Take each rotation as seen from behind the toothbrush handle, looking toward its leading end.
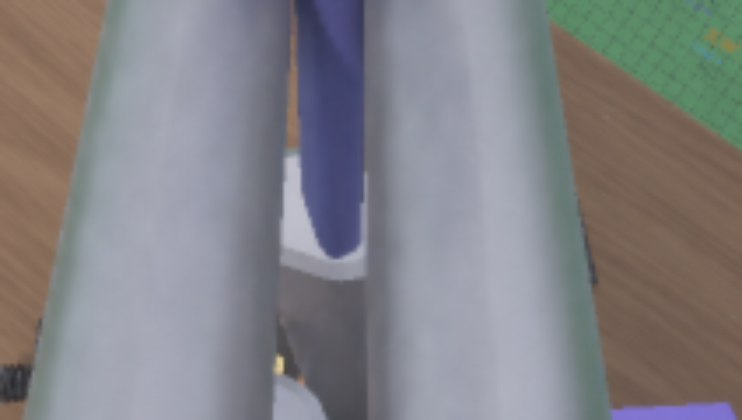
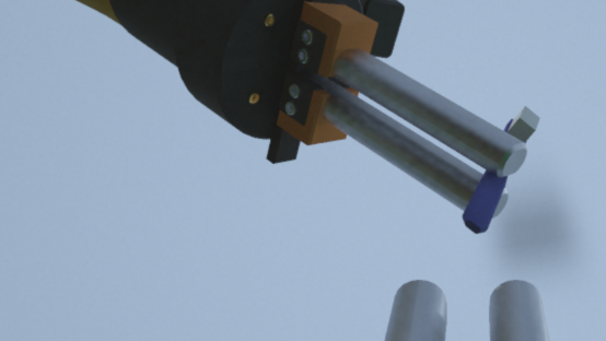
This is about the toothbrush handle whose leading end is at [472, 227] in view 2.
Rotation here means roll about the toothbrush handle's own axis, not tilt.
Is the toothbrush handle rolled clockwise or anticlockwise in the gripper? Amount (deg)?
anticlockwise, 17°
